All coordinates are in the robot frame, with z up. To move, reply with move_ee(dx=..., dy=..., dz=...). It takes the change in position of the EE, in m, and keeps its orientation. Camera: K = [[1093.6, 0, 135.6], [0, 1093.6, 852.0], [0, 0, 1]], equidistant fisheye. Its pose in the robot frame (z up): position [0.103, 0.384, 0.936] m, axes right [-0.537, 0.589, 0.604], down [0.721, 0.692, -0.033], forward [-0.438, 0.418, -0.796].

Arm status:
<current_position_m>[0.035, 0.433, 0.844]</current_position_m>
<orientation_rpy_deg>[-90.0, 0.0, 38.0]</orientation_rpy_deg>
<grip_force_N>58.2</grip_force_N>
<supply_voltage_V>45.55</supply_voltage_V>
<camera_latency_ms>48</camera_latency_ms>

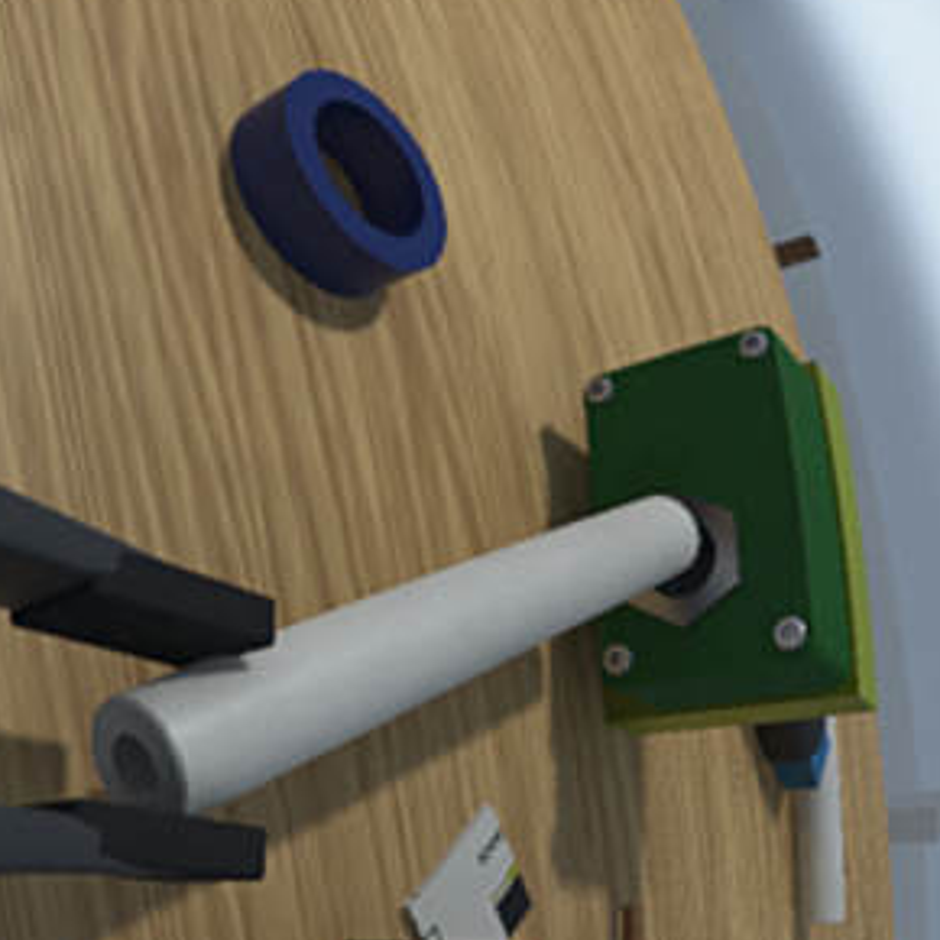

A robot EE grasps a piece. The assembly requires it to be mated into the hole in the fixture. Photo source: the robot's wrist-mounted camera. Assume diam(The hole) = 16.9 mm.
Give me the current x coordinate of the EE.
0.035 m

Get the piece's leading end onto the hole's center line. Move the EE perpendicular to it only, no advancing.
move_ee(dx=0.002, dy=0.002, dz=0.001)
